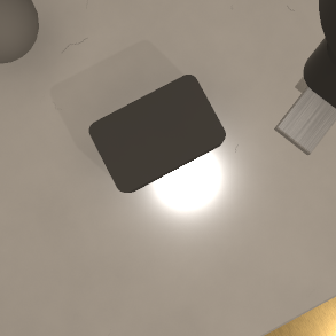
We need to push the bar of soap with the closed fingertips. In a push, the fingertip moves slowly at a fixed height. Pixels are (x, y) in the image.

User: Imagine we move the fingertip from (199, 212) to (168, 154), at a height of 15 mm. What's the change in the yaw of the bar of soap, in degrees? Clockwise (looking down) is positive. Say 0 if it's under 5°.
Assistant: 0
